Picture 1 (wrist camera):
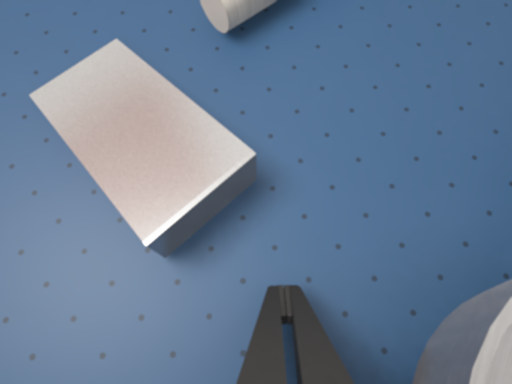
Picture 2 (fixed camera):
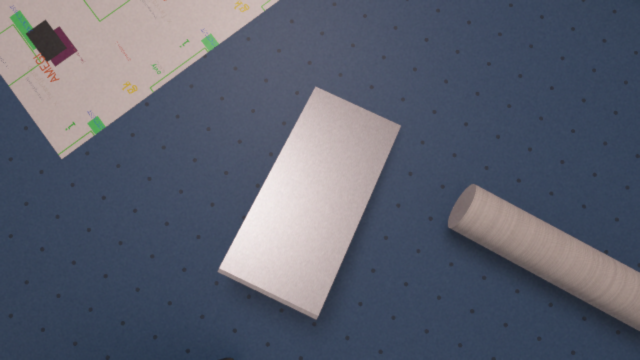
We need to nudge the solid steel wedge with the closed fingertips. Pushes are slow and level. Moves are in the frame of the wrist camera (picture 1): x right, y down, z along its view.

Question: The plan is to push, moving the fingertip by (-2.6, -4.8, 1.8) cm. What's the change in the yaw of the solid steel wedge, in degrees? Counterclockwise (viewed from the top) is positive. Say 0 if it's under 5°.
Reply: 7

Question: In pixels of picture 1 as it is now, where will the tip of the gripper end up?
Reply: (224, 173)

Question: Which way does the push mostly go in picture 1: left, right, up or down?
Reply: up

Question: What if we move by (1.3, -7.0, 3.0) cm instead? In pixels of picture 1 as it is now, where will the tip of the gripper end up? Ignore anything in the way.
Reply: (304, 130)

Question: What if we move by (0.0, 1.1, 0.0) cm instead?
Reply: (283, 316)
